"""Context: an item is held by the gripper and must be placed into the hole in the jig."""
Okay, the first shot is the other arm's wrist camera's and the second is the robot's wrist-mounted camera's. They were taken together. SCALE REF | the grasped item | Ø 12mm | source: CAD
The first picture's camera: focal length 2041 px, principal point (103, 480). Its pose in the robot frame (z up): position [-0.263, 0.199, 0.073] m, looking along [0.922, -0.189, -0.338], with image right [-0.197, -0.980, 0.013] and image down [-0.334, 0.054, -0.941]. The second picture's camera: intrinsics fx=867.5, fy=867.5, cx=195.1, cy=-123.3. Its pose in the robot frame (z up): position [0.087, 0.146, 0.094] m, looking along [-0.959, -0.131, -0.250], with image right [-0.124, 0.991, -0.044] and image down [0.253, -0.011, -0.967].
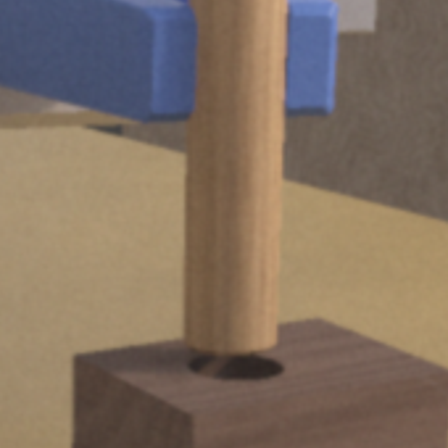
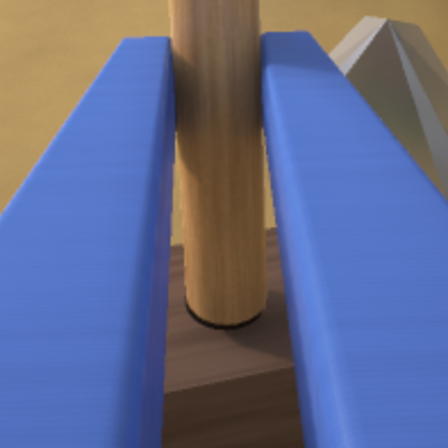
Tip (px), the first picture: (229, 346)
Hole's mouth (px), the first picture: (236, 367)
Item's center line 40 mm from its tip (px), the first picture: (236, 25)
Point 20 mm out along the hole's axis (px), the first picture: (241, 211)
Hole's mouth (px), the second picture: (225, 299)
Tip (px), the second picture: (227, 297)
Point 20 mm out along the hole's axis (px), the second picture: (221, 183)
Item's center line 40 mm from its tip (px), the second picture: (216, 54)
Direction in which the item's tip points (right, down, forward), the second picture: [0.05, 0.96, 0.29]
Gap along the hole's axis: 2.2 mm
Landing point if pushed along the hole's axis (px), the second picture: (227, 309)
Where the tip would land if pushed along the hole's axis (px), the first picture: (228, 362)

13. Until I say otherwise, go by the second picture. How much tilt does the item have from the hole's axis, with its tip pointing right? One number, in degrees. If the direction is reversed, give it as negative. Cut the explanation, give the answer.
0

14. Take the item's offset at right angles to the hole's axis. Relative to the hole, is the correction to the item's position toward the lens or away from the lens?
Away from the lens

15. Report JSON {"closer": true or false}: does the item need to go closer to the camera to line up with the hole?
{"closer": false}

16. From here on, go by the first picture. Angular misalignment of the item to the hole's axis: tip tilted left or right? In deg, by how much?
Right, 1°

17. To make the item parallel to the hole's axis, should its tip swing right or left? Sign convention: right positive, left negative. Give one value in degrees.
-1

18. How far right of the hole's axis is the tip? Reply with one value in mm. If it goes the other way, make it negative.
-1.0
